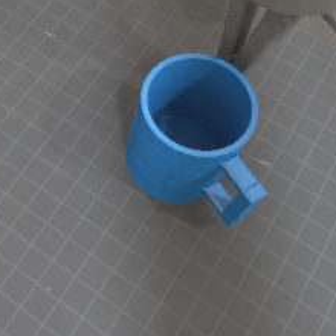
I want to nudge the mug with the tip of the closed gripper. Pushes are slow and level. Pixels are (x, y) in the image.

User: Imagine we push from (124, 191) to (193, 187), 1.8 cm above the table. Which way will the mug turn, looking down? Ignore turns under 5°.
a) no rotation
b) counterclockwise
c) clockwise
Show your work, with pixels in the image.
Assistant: In the image, it goes mostly right.
The center of mass is at (189, 143). Projected to the push's height, it's at (183, 154).
The push's line passes below the center of mass.
Pushing right, below the center of mass, turns it counterclockwise.
Answer: b
